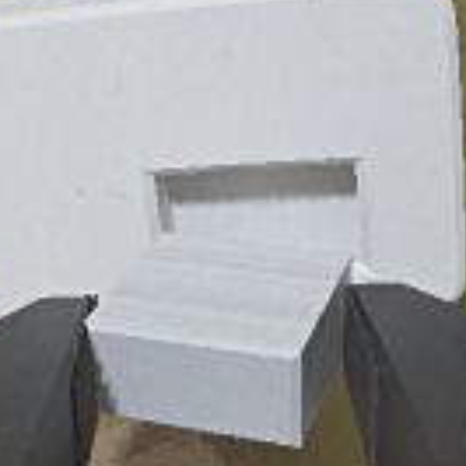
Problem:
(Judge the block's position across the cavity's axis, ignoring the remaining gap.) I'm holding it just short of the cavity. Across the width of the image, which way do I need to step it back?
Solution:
To the left.
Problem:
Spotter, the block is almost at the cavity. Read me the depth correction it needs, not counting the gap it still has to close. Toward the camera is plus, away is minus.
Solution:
+4.6 mm
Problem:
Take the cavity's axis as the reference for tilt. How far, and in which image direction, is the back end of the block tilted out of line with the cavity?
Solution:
12.0° to the left
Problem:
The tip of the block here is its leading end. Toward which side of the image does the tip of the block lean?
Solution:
Right
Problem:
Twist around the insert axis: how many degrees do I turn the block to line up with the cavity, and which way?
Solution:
4.1°, counterclockwise
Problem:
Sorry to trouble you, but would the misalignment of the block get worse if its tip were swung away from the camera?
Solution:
No
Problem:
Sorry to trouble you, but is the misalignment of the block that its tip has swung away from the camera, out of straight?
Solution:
No
